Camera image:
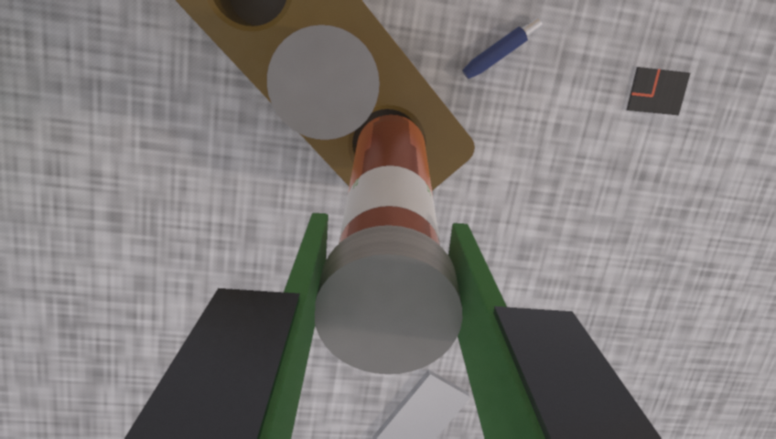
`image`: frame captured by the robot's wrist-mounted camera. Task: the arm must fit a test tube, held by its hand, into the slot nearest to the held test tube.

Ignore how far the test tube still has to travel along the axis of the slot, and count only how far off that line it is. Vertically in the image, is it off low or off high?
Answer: High
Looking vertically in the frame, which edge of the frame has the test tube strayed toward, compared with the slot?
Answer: The top edge
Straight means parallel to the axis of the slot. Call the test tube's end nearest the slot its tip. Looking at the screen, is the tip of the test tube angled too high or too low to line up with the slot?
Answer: Too high
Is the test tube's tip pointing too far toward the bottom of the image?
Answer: No
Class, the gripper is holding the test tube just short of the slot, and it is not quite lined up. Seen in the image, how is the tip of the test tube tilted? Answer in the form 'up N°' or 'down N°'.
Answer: up 8°
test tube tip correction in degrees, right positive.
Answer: -8
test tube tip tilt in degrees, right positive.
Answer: 8
